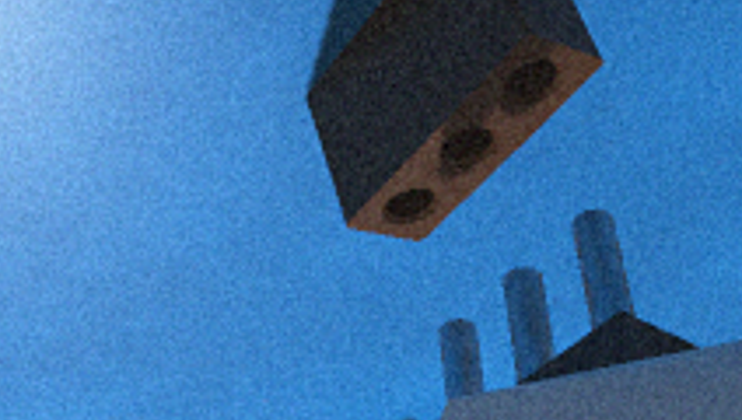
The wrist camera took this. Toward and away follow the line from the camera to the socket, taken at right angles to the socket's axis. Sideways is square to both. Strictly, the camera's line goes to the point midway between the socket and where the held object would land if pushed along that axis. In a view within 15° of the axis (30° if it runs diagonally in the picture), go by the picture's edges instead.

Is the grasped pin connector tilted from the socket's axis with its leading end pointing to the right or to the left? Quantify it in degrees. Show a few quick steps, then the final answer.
Leading end at [522, 279]
10 mm back along its center line: [534, 355]
If it were straight, that would be at [548, 357]
The difference has a component of 12.6 px to the left
At about 8.93 px/mm, that's 12.6 / 8.93 = 1.4 mm
Its tail end leans asin(1.4 / 10) = 8° that way, so its leading end points to the right
=> Right, 8 degrees

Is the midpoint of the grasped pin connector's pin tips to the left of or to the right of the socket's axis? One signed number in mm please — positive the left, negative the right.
-0.4

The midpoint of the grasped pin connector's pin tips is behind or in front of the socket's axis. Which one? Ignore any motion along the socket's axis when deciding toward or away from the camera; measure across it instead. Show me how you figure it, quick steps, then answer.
Leading end at [522, 279], socket at [470, 147]
Gap along the axis ≈ 14.6 mm
Pushed straight in, it lands at [483, 174]
Its miss has a component of 29.6 px away from the viewer
Scale that way ≈ 4.7 px/mm
Offset = 29.6 / 4.7 = 6.3 mm
=> Behind

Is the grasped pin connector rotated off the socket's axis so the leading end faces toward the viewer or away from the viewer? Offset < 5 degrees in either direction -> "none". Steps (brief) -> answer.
Leading end at [522, 279]
10 mm back along its center line: [534, 355]
If it were straight, that would be at [548, 357]
The difference has a component of 5.3 px toward the viewer
At about 3.71 px/mm, that's 5.3 / 3.71 = 1.4 mm
Its tail end leans asin(1.4 / 10) = 8° that way, so its leading end points away from the viewer
=> Away
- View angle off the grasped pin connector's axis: 55 degrees
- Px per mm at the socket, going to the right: 8.5
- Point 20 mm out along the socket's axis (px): [525, 298]
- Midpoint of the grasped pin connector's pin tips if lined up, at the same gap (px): [510, 255]
